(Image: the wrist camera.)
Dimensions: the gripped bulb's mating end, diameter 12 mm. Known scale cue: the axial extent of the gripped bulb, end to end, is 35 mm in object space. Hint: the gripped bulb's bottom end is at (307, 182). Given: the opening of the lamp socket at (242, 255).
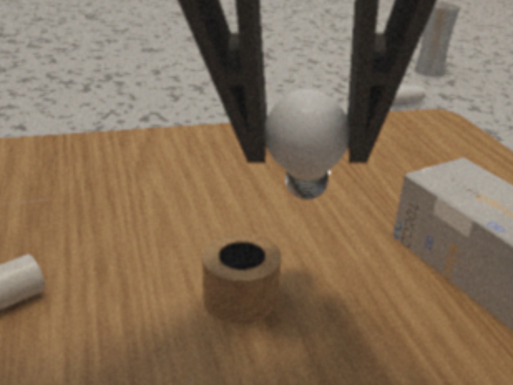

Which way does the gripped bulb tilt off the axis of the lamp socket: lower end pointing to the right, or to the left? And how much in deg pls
Right, 4 degrees

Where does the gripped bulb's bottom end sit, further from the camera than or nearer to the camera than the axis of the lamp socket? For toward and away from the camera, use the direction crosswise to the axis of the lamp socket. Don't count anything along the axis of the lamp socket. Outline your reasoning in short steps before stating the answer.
Lower end at (307, 182), lamp socket at (242, 255)
Gap along the axis ≈ 17.8 mm
Pushed straight in, it lands at (302, 234)
Its miss has a component of 24.2 px further from the camera
Scale that way ≈ 2.08 px/mm
Offset = 24.2 / 2.08 = 11.6 mm
Answer: Further

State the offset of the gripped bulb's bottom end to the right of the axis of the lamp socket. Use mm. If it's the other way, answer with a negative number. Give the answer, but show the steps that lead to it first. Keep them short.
Lower end at (307, 182), lamp socket at (242, 255)
Gap along the axis ≈ 17.8 mm
Pushed straight in, it lands at (302, 234)
Its miss has a component of 58.9 px to the right
Scale that way ≈ 3.51 px/mm
Offset = 58.9 / 3.51 = 16.8 mm
Answer: 16.8

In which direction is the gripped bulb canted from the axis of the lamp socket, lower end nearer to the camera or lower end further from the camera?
Further
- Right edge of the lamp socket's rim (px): (265, 256)
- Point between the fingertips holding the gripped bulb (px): (307, 143)
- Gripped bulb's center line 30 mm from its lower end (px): (307, 121)
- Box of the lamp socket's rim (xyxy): [218, 241, 265, 270]
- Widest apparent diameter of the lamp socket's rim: 48 px
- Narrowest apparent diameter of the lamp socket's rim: 29 px
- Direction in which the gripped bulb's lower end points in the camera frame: [-0.01, 0.43, 0.90]
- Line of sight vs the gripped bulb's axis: 28 degrees
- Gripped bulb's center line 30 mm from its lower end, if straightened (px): (317, 78)
